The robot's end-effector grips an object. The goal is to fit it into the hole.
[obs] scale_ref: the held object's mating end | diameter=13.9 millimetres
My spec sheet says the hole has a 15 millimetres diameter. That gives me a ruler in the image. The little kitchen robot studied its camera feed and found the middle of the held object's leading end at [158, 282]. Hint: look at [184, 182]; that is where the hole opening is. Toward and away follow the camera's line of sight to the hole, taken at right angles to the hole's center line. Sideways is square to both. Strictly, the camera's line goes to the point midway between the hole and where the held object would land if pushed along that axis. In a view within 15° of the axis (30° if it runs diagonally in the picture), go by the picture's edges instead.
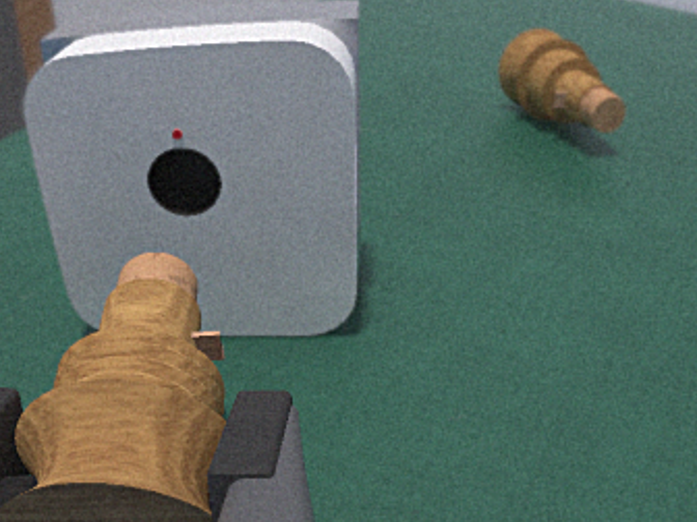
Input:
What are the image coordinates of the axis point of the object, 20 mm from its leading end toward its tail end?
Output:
[143, 368]
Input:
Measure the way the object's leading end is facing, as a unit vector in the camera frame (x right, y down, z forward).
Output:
[-0.09, -0.72, 0.69]
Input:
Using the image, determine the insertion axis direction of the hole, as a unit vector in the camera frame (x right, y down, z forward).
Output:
[0.00, -0.63, 0.77]
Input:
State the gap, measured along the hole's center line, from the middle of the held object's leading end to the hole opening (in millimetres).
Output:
25.6
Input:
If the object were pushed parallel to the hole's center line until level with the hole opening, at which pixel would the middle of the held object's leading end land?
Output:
[189, 211]
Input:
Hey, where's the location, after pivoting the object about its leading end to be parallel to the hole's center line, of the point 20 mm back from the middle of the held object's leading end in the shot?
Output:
[128, 356]
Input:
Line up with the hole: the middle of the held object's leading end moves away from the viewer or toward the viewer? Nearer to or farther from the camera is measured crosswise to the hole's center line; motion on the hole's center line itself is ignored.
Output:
toward
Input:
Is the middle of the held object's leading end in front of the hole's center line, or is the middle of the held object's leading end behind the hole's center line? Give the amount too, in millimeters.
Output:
5.5 mm behind
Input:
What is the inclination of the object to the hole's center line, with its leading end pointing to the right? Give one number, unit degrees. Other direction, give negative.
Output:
-8
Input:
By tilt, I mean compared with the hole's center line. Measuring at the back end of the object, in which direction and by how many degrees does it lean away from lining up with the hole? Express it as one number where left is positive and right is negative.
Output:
-8°
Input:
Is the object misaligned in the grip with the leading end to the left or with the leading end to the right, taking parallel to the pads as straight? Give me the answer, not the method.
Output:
left
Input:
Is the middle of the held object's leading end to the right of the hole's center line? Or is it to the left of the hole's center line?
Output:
right
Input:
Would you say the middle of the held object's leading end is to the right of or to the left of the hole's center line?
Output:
right
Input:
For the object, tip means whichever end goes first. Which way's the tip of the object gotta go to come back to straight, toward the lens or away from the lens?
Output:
Away
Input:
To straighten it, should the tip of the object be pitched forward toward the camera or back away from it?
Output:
The tip should be pitched back away from the camera.
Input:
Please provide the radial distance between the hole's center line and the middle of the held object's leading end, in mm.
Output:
6.4
